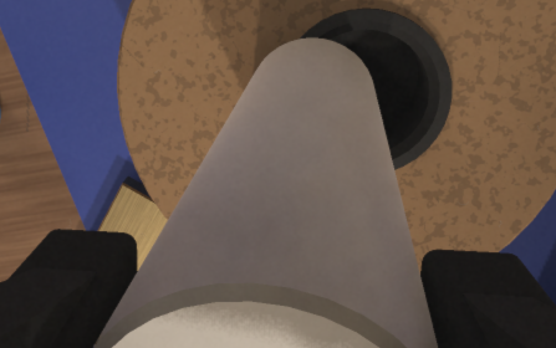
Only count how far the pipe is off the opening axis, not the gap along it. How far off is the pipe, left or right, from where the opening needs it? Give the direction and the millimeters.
11.5 mm left

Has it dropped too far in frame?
Yes

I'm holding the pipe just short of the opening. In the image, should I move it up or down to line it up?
up

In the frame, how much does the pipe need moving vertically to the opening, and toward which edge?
1.1 mm, toward the top edge
